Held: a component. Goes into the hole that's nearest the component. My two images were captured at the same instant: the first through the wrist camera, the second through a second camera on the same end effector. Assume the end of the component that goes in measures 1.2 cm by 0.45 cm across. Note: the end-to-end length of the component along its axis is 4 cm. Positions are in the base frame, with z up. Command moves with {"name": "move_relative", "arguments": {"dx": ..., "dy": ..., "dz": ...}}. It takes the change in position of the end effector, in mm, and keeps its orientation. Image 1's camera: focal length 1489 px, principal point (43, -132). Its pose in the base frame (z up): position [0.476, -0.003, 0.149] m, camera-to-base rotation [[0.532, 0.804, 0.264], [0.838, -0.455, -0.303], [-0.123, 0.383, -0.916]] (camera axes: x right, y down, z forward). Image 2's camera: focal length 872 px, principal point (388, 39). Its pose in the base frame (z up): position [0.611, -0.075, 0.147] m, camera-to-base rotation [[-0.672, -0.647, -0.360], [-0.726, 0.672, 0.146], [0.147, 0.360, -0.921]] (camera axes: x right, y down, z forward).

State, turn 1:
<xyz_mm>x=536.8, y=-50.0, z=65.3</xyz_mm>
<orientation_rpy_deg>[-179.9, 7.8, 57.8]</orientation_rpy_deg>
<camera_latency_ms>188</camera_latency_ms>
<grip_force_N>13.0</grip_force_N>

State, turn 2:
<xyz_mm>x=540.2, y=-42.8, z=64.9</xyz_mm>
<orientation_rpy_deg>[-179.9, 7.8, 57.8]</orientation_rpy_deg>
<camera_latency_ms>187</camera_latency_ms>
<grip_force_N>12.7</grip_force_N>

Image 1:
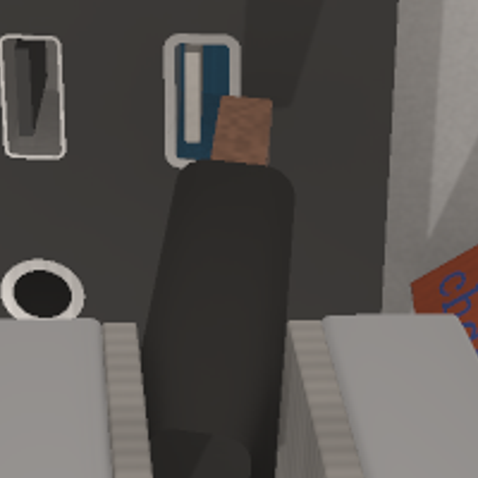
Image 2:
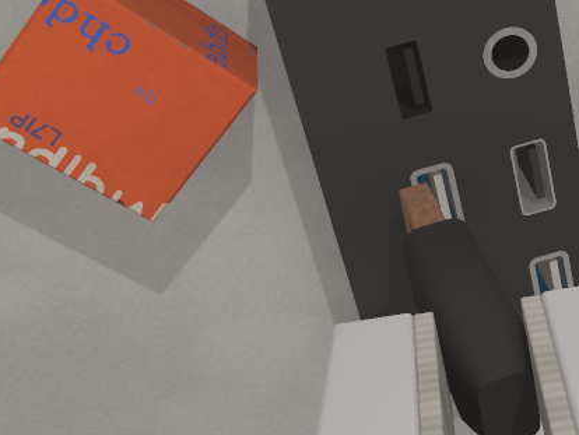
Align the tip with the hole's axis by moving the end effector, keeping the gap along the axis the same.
{"name": "move_relative", "arguments": {"dx": -3.7, "dy": -2.3, "dz": 0.0}}
